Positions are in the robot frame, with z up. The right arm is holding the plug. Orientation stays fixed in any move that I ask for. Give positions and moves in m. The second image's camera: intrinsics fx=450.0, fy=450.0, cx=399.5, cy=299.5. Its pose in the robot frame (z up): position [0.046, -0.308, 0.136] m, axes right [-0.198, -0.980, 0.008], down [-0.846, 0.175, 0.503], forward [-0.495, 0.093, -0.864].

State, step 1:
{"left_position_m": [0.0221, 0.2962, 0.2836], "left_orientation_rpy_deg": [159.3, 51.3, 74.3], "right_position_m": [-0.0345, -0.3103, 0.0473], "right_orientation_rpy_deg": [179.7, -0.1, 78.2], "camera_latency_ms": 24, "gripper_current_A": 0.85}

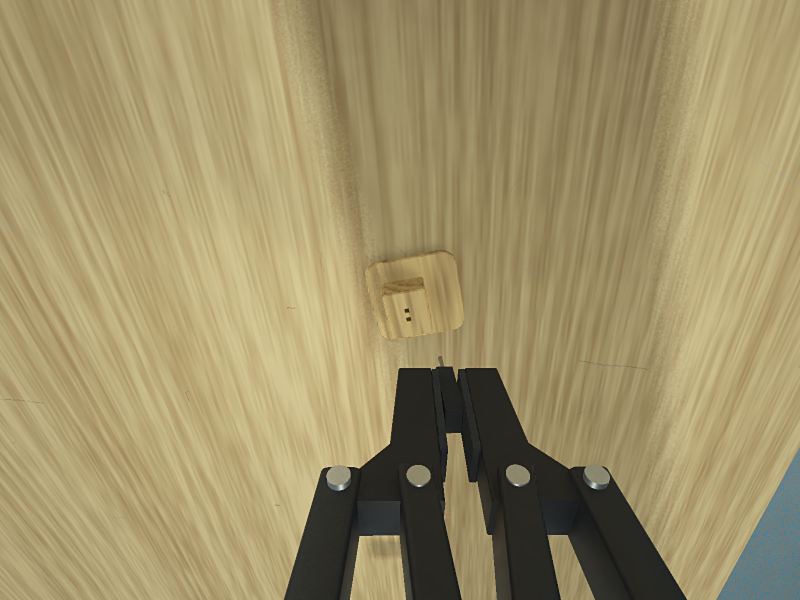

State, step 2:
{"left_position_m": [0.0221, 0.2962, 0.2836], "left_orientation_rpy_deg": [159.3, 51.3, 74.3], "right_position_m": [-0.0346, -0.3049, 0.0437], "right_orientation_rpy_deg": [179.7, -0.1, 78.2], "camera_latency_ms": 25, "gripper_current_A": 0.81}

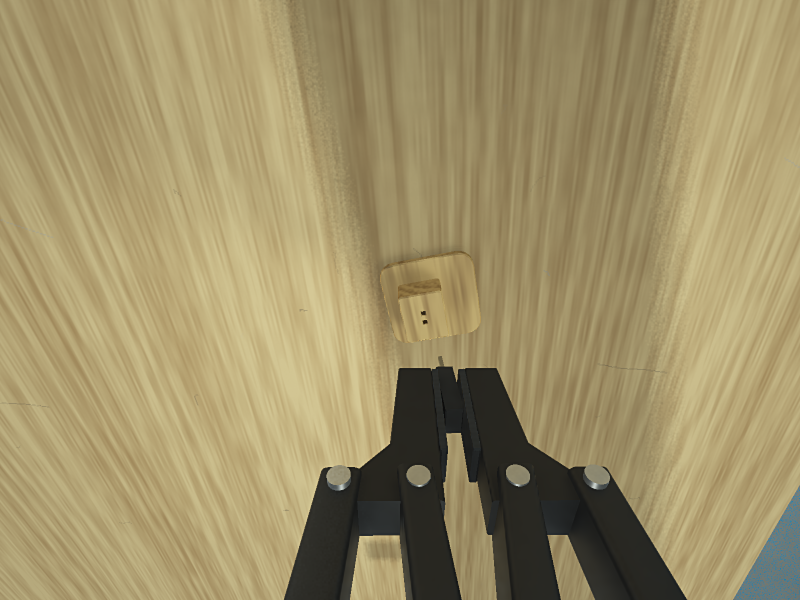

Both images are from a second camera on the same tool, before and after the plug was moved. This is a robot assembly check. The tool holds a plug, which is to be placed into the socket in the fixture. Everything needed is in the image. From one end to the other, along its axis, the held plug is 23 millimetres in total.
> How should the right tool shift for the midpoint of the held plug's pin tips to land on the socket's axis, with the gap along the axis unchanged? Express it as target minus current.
[0.0019, 0.0029, 0.0000]

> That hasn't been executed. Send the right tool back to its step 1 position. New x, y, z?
[-0.0345, -0.3103, 0.0473]
